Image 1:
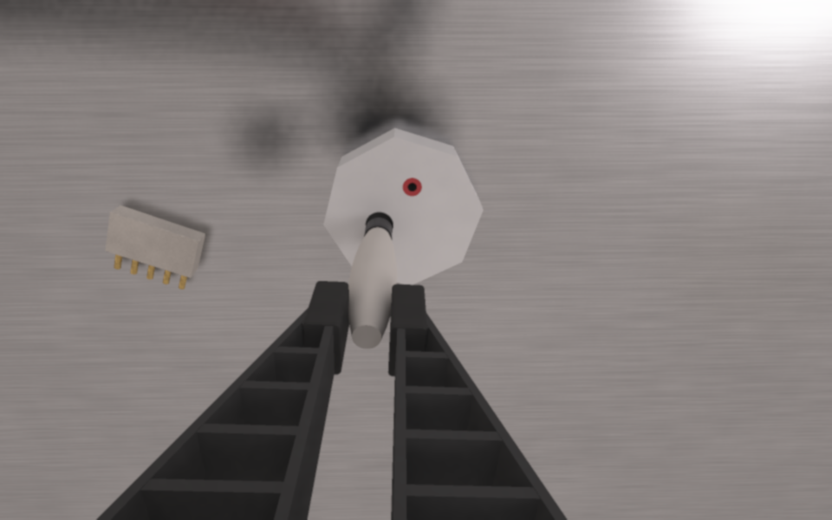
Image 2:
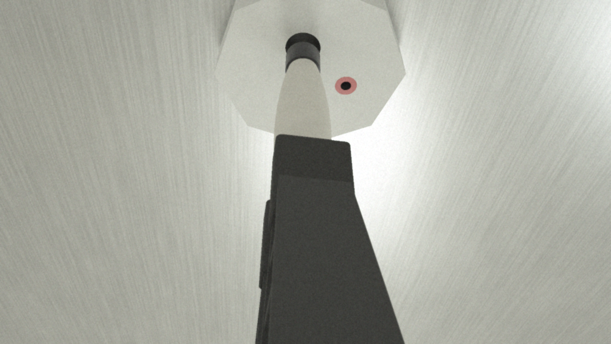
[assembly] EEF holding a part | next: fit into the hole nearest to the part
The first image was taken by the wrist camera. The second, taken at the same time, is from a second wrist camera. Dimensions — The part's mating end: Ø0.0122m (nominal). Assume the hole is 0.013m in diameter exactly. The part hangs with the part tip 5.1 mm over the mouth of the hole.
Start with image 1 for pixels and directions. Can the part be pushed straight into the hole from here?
Yes. It's lined up and straight, so slide it straight in.

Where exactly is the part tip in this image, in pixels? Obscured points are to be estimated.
[378, 229]

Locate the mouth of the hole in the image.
[379, 224]

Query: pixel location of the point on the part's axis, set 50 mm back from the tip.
[372, 287]

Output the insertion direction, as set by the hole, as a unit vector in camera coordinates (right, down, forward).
[-0.02, -0.47, 0.88]

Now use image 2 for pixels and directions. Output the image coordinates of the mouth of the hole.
[302, 48]

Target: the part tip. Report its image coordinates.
[302, 56]

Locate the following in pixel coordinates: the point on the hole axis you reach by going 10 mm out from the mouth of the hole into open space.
[302, 63]

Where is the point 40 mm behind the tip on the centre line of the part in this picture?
[302, 129]

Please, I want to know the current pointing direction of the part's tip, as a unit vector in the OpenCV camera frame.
[0.00, -0.72, 0.70]

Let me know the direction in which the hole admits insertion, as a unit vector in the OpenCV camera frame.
[0.00, -0.72, 0.70]

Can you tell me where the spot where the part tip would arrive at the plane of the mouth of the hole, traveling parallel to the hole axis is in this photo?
[302, 48]

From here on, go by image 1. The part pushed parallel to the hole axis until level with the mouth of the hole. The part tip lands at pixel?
[379, 224]
